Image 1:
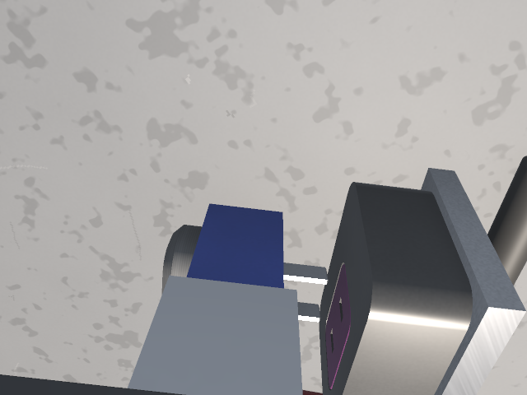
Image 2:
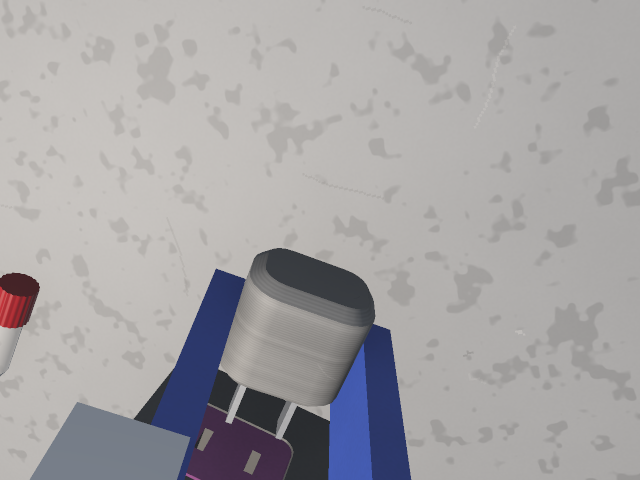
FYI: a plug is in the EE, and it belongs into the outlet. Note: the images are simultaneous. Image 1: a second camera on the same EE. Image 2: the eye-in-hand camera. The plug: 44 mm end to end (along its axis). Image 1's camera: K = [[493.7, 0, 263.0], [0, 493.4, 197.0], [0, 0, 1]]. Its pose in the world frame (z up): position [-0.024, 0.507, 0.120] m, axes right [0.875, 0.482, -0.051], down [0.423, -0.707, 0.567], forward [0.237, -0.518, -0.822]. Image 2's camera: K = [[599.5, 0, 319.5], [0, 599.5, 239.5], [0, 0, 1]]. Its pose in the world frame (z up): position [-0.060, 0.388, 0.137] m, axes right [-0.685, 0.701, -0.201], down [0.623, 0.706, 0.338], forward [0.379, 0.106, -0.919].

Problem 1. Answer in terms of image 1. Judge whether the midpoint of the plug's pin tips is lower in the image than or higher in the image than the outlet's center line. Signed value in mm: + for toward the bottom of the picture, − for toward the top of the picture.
-7.9
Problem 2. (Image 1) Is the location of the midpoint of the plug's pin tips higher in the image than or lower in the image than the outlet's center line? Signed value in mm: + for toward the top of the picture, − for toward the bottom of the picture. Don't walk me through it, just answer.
7.9
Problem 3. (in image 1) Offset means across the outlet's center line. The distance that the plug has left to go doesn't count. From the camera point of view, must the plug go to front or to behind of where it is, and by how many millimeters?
To front, 3.5 mm
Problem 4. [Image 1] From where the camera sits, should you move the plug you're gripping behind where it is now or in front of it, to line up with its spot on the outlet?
In front
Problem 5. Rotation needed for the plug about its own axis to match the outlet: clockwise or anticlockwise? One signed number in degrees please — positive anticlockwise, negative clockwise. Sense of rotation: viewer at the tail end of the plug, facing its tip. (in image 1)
-11
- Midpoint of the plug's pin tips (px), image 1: (323, 294)
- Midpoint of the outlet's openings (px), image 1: (336, 325)
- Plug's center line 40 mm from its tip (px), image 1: (181, 278)
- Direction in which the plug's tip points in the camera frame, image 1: [0.99, 0.12, 0.02]
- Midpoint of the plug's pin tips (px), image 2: (254, 423)
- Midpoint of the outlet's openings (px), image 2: (228, 450)
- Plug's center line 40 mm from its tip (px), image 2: (312, 290)
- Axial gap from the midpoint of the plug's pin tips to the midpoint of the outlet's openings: 3.7 mm
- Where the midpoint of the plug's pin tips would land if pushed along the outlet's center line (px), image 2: (249, 433)
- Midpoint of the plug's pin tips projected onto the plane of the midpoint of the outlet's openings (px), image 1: (336, 296)
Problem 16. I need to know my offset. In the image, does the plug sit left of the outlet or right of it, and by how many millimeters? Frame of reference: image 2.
Right of it, 3.2 mm
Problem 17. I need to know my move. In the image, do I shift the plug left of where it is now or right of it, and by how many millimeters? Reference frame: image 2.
Left of it, 3.2 mm
